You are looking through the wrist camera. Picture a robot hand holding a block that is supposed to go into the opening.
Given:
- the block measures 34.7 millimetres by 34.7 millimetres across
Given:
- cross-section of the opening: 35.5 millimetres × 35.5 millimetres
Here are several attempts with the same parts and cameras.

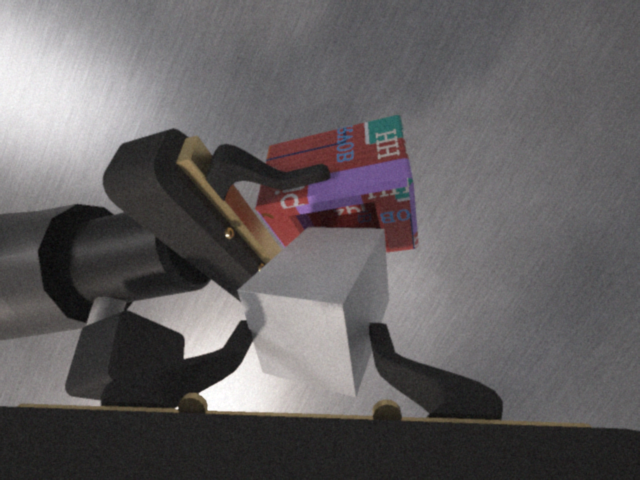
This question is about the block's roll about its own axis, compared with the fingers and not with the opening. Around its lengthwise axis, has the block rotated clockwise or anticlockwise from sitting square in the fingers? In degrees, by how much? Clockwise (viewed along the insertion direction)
Anticlockwise, 8 degrees
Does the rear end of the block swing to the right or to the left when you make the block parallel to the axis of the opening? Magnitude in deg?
Right, 19 degrees
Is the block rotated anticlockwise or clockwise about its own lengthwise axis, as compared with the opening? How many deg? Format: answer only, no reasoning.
Clockwise, 2 degrees
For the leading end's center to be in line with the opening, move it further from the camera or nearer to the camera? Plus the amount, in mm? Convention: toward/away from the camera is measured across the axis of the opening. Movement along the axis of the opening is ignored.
Nearer, 1.1 mm
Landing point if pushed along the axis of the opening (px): [348, 236]
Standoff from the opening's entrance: 15.1 mm

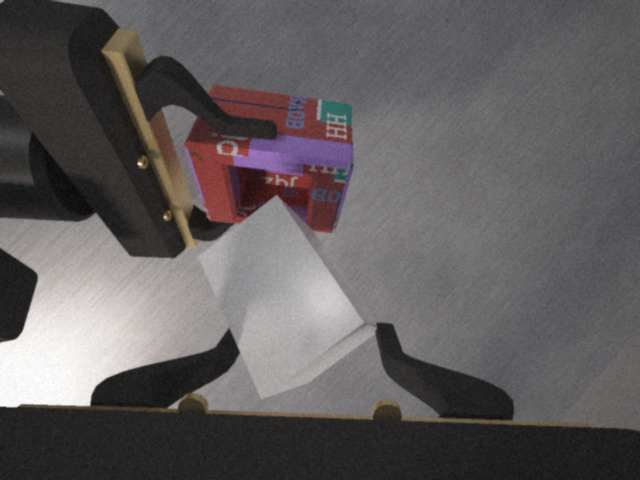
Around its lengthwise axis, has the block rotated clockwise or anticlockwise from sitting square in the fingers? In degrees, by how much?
Anticlockwise, 19 degrees
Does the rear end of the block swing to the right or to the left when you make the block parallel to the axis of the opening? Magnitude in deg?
Left, 33 degrees
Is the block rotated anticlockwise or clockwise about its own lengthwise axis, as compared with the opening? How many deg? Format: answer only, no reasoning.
Anticlockwise, 29 degrees
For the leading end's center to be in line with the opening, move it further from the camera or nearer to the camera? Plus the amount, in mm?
Further, 7.6 mm
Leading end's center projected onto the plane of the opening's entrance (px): [271, 189]
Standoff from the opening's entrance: 27.4 mm

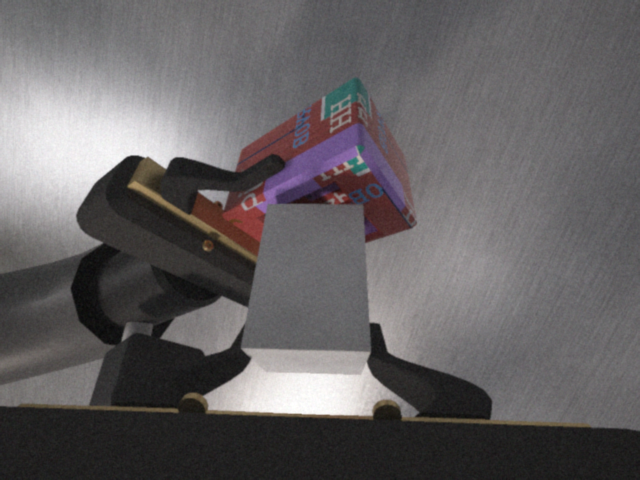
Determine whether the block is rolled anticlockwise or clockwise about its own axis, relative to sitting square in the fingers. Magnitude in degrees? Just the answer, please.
0 degrees
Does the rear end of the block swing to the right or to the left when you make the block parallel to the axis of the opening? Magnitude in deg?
0 degrees
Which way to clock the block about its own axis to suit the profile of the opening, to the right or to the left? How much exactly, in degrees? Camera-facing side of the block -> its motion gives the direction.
Left, 33 degrees
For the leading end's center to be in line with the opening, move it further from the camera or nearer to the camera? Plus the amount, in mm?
Further, 2.5 mm
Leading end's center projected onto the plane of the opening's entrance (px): [317, 223]
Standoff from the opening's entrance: 4.4 mm

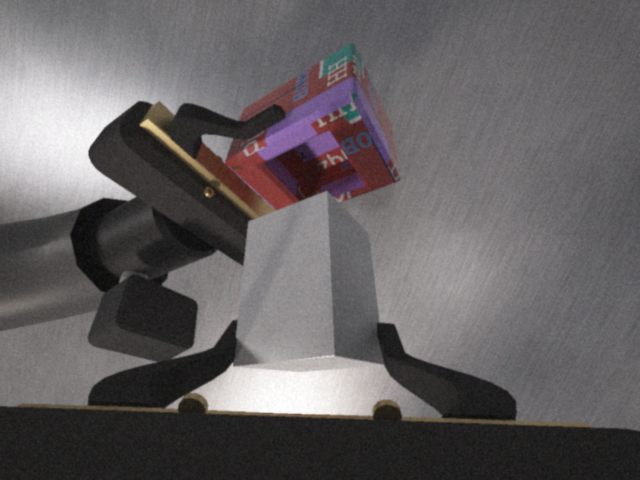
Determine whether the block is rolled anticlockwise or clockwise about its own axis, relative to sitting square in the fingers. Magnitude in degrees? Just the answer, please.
Anticlockwise, 29 degrees
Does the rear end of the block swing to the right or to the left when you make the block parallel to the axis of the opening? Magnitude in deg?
Left, 5 degrees
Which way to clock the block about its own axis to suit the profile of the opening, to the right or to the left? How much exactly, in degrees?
0 degrees
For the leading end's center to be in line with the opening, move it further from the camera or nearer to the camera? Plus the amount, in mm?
Further, 3.4 mm
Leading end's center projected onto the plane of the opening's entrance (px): [316, 172]
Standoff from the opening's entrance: 32.1 mm

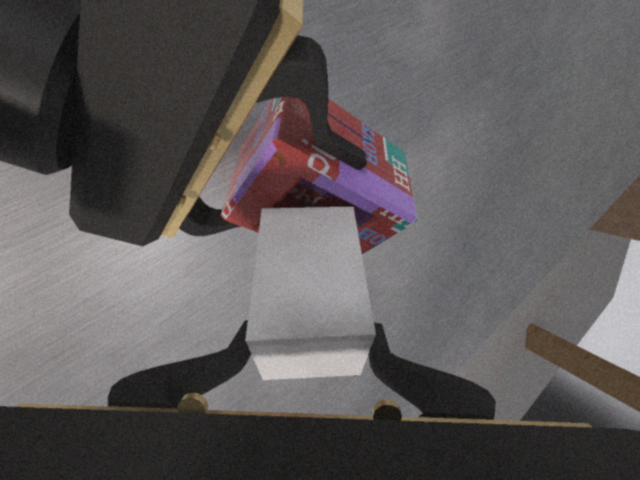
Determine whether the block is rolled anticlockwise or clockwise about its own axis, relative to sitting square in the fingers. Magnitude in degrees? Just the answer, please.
Clockwise, 3 degrees
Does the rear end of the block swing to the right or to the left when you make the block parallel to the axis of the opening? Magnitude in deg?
Left, 5 degrees
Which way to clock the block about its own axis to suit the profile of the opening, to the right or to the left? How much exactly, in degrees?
Right, 34 degrees
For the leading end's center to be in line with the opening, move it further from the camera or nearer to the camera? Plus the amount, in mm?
Nearer, 4.0 mm
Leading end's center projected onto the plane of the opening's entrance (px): [309, 229]
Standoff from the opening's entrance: 4.3 mm
